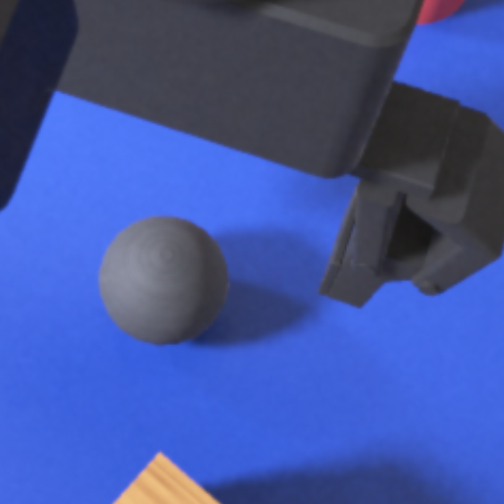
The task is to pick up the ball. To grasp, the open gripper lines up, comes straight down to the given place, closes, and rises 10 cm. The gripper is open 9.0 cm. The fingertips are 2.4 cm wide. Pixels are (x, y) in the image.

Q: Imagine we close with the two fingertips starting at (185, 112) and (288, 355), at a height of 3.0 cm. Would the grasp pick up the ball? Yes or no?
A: No
